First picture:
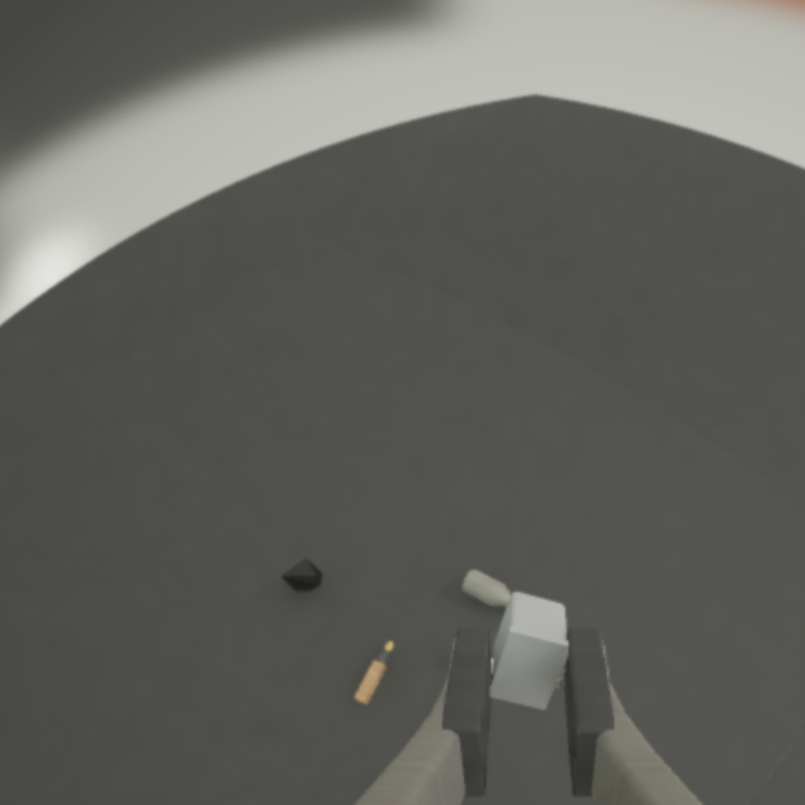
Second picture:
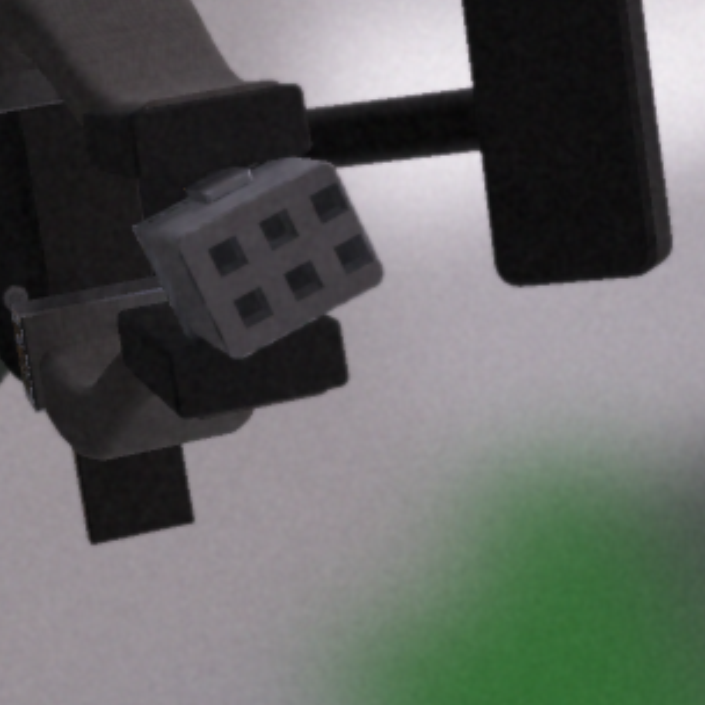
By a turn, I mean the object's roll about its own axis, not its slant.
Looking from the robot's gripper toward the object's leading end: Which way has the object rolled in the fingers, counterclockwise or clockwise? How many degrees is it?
clockwise, 17°

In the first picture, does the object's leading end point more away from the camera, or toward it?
away
